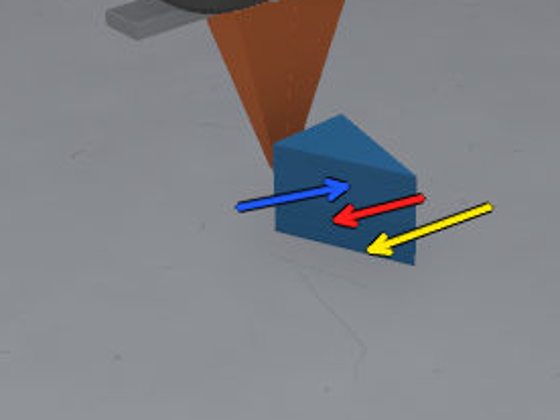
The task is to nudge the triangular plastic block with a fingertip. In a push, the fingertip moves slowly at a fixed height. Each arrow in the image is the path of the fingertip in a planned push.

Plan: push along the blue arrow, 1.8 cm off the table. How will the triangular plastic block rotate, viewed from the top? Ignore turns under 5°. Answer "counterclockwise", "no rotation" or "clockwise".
clockwise
